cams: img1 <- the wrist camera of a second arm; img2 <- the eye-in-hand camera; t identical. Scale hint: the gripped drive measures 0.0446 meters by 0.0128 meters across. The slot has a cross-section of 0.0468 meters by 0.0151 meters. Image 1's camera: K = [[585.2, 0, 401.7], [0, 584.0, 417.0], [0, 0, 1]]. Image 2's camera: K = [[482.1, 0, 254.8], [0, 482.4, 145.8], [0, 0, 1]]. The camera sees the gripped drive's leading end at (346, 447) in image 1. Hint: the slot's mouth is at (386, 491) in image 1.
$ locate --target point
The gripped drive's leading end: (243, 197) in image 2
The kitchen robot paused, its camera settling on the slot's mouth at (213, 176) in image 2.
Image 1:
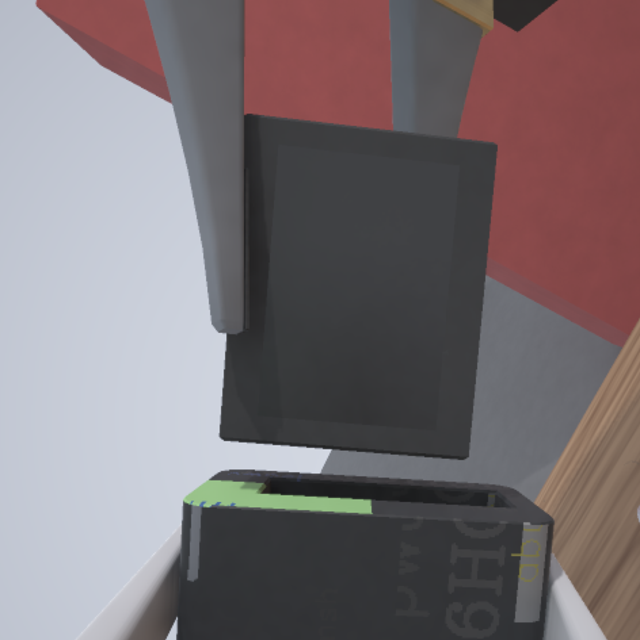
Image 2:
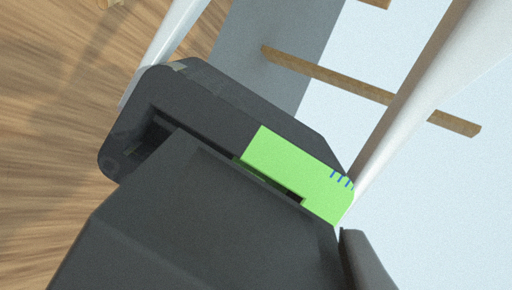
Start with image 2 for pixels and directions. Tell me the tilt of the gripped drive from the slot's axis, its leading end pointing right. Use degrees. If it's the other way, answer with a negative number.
1
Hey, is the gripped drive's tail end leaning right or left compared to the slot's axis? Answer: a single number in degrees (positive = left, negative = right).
1
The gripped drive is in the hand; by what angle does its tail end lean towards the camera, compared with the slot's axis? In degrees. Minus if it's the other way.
-1
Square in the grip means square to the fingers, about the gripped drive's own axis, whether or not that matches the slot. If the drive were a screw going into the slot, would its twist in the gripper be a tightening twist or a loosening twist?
It would be a tightening twist of 32 degrees.
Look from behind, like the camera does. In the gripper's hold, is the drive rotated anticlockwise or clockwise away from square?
It's rotated clockwise by 32 degrees.
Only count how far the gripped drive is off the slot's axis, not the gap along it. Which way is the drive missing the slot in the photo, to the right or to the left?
It's missing it to the right.
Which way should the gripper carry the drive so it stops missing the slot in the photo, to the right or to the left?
It should carry it to the left.
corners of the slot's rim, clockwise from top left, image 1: (271, 477), (495, 490), (514, 507), (258, 492)
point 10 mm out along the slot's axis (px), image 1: (390, 441)
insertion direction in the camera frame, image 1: [-0.07, 0.99, 0.08]
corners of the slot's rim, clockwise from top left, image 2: (150, 104), (303, 199), (273, 243), (121, 153)
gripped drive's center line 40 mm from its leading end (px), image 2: (226, 278)
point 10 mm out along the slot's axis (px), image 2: (209, 187)
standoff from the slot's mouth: 8 mm
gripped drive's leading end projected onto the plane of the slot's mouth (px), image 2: (244, 186)
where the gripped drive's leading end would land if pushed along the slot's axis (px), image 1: (343, 491)
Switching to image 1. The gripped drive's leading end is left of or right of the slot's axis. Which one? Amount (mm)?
left, 8 mm
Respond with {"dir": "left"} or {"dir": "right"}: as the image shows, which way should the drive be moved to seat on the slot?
{"dir": "right"}
